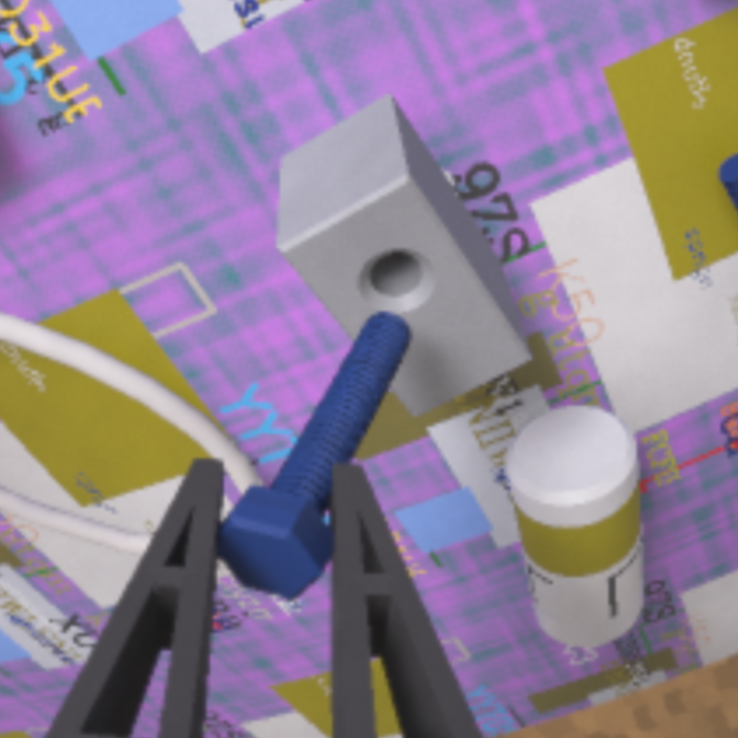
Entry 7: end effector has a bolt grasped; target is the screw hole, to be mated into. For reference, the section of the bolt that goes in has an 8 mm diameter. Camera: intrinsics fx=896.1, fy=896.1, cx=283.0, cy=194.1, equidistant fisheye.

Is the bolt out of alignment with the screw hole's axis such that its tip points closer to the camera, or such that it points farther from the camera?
Farther
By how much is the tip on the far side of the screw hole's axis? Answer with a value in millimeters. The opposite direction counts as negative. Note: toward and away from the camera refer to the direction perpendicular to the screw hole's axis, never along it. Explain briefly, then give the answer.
Tip at (388, 331), screw hole at (397, 281)
Gap along the axis ≈ 10.0 mm
Pushed straight in, it lands at (384, 294)
Its miss has a component of 11.2 px farther from the camera
Scale that way ≈ 4.95 px/mm
Offset = 11.2 / 4.95 = 2.3 mm
=> +2.3
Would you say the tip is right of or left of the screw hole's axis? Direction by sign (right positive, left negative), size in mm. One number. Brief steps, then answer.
Tip at (388, 331), screw hole at (397, 281)
Gap along the axis ≈ 10.0 mm
Pushed straight in, it lands at (384, 294)
Its miss has a component of 14.7 px left
Scale that way ≈ 6.07 px/mm
Offset = 14.7 / 6.07 = 2.4 mm
=> -2.4
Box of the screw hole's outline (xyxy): [370, 258, 423, 303]
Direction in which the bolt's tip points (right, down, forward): [0.38, -0.42, 0.83]
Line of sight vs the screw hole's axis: 35°
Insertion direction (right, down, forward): [0.02, -0.48, 0.87]
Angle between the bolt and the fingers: 21°
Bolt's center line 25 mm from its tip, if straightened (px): (402, 444)
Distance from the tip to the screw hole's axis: 3.3 mm
